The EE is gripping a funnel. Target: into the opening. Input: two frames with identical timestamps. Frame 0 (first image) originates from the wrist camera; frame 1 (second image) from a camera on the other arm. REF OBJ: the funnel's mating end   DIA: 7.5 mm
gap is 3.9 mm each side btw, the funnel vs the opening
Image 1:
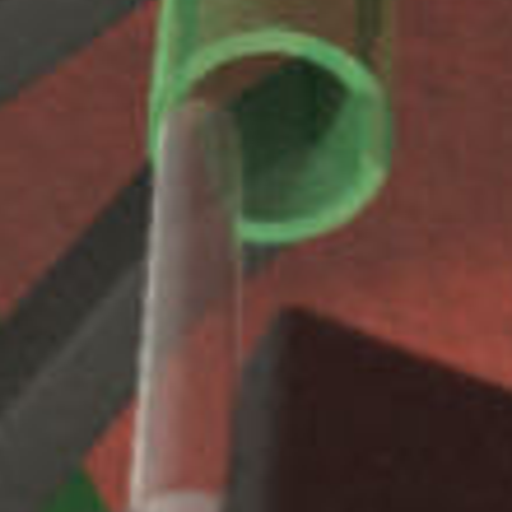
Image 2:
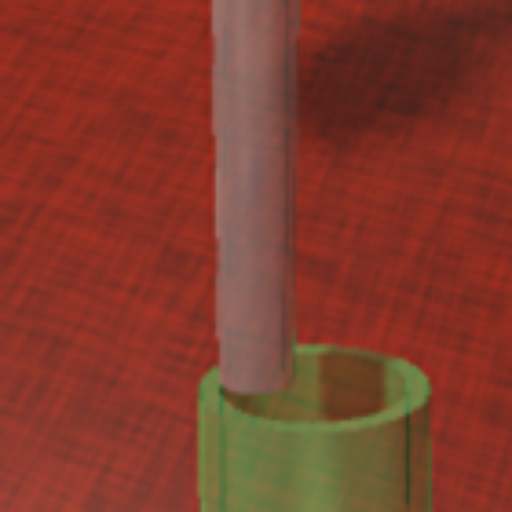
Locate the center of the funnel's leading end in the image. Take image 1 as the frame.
[199, 134]
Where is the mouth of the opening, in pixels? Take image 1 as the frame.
[270, 140]
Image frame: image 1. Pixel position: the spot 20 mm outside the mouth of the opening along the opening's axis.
[261, 297]
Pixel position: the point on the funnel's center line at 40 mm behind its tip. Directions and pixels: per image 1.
[189, 472]
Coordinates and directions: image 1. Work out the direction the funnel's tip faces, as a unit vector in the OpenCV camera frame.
[0.05, -0.72, 0.70]
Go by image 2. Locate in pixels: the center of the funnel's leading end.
[257, 380]
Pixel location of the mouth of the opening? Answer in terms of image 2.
[314, 385]
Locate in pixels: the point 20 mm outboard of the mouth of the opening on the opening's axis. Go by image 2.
[310, 139]
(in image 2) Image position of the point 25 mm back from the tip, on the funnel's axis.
[256, 62]
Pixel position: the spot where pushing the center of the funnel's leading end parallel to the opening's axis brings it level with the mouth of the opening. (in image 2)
[257, 401]
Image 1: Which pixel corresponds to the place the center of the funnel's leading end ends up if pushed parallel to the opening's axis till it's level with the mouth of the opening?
[200, 122]
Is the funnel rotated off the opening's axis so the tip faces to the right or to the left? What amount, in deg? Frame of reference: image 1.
left, 2 deg
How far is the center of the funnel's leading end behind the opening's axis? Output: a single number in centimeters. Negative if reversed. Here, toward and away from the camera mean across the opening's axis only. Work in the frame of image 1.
-0.1
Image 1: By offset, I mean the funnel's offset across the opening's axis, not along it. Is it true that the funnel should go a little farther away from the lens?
Yes
